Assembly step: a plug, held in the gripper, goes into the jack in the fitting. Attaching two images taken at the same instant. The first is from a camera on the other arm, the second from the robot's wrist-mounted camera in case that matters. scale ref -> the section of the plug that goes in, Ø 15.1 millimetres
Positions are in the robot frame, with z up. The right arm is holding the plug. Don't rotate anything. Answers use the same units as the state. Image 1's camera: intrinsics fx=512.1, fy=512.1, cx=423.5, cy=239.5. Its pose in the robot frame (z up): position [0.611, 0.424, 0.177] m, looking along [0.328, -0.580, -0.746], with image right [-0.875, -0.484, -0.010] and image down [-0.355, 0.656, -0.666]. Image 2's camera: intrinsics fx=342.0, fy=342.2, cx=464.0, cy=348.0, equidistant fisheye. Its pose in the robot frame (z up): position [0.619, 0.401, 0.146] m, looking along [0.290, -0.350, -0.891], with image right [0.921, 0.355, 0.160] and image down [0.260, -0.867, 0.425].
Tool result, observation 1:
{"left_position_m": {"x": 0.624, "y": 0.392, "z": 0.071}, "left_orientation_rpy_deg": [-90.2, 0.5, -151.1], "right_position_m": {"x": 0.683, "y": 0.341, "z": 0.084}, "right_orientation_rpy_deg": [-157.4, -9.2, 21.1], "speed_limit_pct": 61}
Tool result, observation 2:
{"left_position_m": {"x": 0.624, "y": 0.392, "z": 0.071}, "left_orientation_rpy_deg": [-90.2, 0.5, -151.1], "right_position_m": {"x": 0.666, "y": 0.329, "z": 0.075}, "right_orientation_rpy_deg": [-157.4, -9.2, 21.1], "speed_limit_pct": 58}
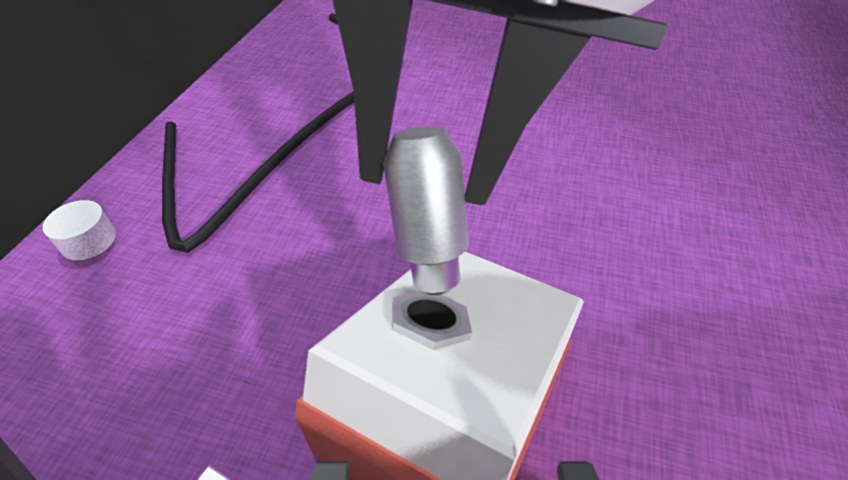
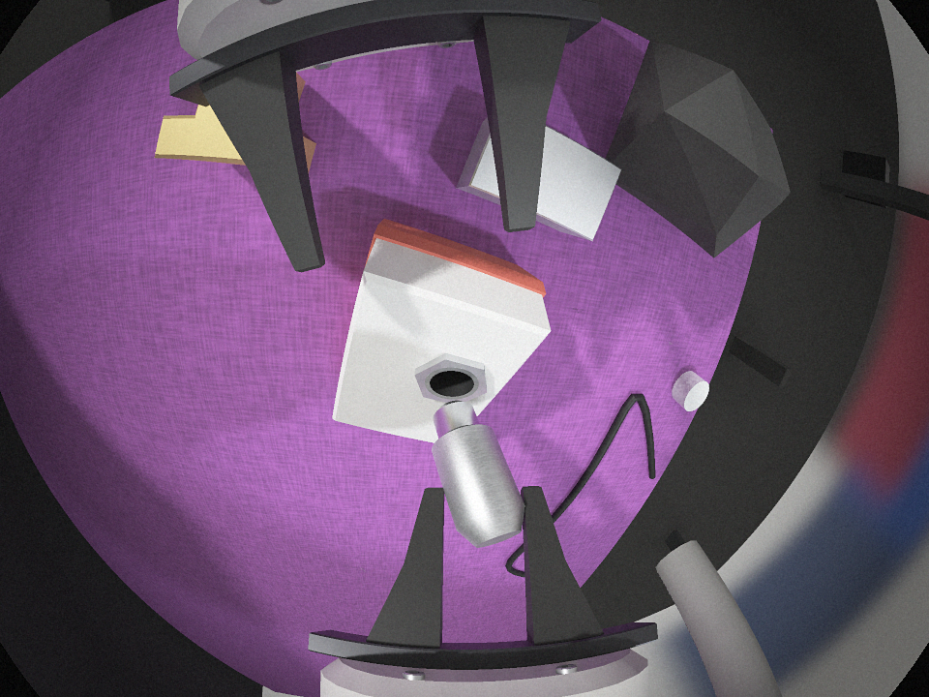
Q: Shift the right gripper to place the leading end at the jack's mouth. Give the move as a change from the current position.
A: {"x": -0.002, "y": 0.008, "z": -0.003}
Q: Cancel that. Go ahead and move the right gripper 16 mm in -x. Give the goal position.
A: {"x": 0.650, "y": 0.329, "z": 0.075}
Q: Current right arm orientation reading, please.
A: [-157.4, -9.2, 21.1]
